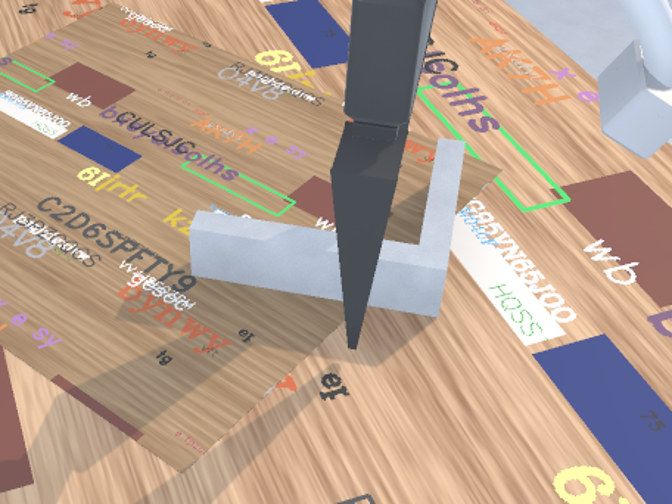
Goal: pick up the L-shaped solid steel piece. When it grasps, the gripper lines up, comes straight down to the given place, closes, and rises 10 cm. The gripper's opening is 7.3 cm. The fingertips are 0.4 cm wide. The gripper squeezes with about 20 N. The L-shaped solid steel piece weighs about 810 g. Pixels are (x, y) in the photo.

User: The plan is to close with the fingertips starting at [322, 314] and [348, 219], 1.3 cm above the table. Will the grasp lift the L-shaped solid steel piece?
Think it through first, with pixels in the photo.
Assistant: Way in: clear.
The fingers overlap it by 1.8 cm from their tips.
Width at the pads: 1.4 cm
Once gripped, the pads press on it head-on.
Weight: about 810 g
Center of mass: [370, 241], 2.7 cm horizontally from the middle of where it's gripped
The pads can hold that.
Answer: Yes.
